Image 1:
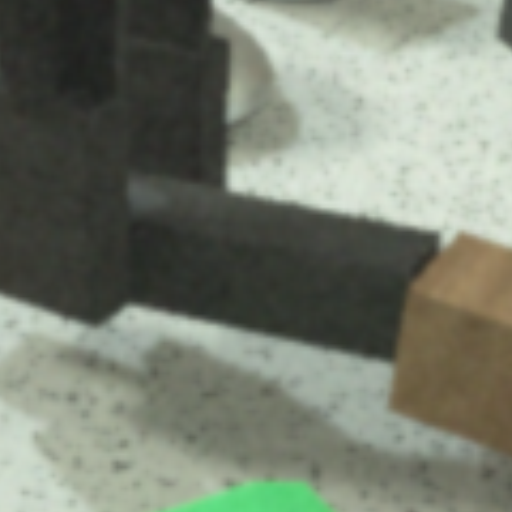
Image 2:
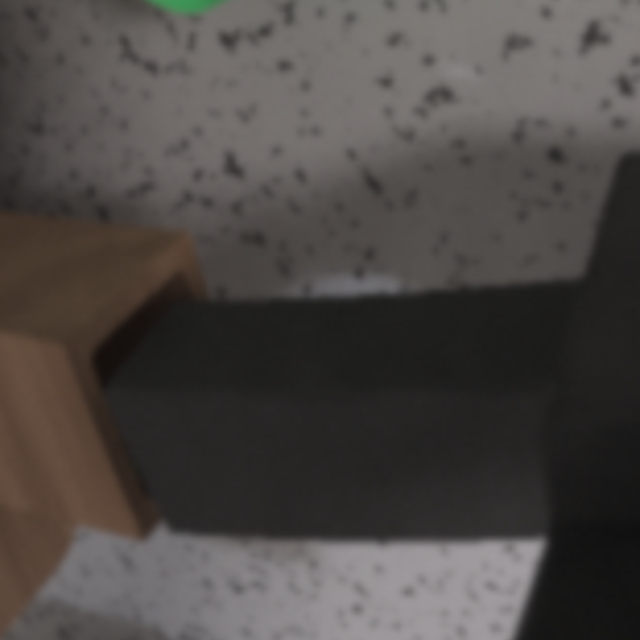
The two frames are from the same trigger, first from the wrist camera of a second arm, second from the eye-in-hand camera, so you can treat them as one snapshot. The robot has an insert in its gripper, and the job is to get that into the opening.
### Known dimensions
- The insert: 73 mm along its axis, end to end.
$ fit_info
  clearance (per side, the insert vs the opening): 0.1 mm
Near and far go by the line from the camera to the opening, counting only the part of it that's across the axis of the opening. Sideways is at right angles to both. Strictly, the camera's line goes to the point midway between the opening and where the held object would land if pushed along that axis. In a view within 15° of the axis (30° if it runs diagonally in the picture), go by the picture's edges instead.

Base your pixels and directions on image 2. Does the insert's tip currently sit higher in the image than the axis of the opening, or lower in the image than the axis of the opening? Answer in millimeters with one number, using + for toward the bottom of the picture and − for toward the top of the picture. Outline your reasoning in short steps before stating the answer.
Tip at (171, 415), opening at (164, 383)
Gap along the axis ≈ 1.3 mm
Pushed straight in, it lands at (159, 413)
Its miss has a component of 30.6 px toward the bottom of the picture
Scale that way ≈ 11.52 px/mm
Offset = 30.6 / 11.52 = 2.7 mm
Answer: 2.7

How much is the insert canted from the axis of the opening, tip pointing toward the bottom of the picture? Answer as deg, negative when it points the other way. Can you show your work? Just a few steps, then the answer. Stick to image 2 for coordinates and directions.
Tip at (171, 415)
30 mm back along its center line: (510, 410)
If it were straight, that would be at (506, 454)
The difference has a component of 44.1 px toward the top of the picture
At about 12.95 px/mm, that's 44.1 / 12.95 = 3.4 mm
Its rear end leans asin(3.4 / 30) = 7° that way, so its tip points toward the bottom of the picture
Answer: 7

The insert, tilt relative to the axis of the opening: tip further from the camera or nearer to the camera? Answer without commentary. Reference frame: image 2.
nearer
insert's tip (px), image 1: (422, 298)
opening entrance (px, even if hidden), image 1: (423, 319)
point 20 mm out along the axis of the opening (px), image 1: (295, 273)
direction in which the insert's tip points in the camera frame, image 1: [0.94, 0.21, -0.26]
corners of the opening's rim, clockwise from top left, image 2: (87, 354), (183, 264), (230, 406), (149, 506)
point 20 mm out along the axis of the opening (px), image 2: (371, 409)
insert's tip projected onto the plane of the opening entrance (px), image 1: (430, 301)

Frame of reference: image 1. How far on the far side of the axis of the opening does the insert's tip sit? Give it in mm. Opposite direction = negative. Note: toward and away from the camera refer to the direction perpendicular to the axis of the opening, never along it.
0.5
